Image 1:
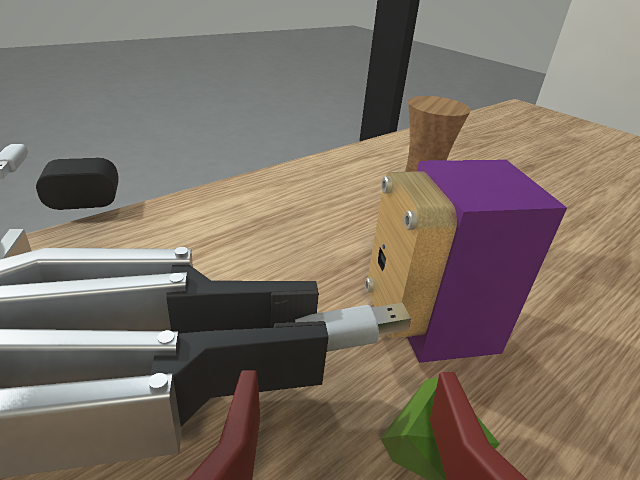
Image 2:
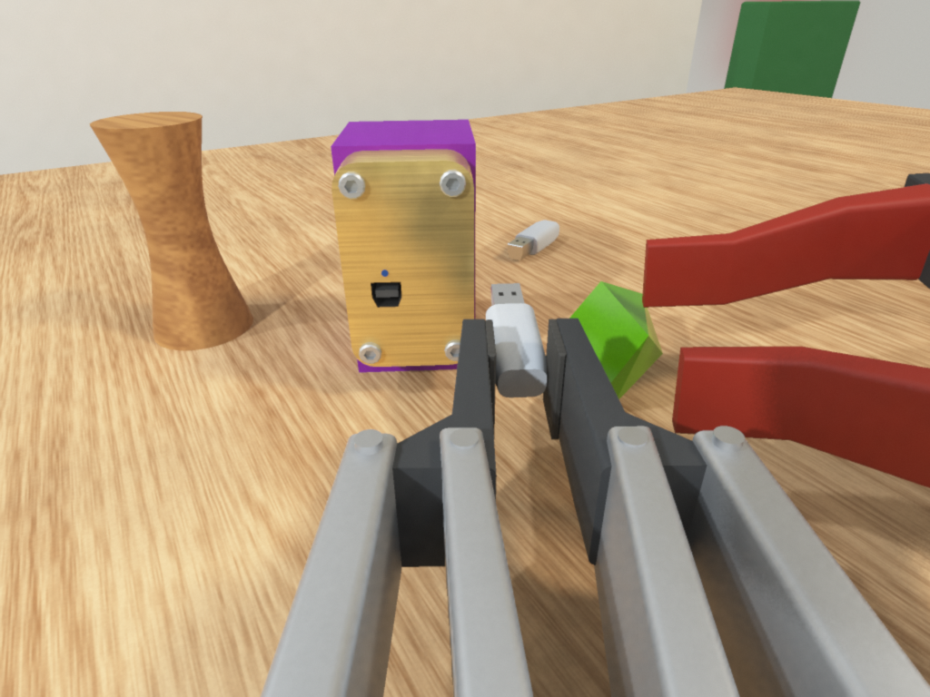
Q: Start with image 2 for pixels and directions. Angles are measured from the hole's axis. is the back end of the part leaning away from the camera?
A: yes
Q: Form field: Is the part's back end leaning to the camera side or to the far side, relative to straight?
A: The back end leans 6° to the far side.
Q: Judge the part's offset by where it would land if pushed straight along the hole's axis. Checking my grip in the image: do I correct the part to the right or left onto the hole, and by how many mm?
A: Left, 33.6 mm
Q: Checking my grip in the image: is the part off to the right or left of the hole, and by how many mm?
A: Right, 33.6 mm
